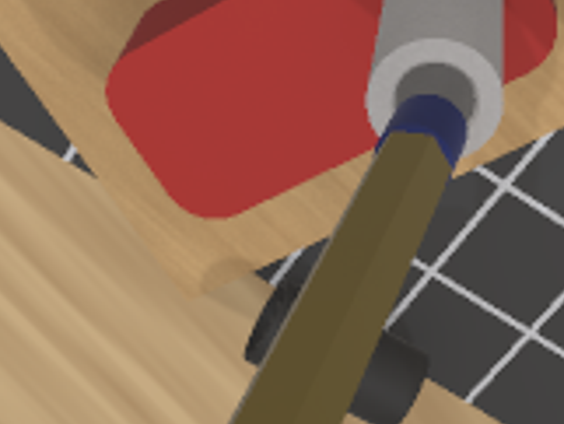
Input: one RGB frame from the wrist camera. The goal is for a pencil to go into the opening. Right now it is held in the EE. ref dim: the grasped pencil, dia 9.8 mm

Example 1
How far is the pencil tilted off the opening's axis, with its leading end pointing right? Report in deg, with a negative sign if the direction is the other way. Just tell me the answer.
9
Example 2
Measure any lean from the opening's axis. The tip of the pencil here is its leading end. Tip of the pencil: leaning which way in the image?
Right
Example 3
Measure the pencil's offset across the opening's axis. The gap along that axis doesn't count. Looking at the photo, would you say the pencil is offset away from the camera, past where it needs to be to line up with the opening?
No
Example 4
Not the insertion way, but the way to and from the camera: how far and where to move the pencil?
0.8 mm farther from the camera
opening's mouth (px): (434, 102)
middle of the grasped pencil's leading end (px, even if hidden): (430, 126)
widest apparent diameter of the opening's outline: 82 px
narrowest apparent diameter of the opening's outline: 74 px
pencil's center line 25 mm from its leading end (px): (384, 219)
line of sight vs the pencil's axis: 27°
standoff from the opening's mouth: 9.0 mm
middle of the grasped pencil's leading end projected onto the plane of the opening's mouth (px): (433, 96)
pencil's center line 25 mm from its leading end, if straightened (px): (421, 225)
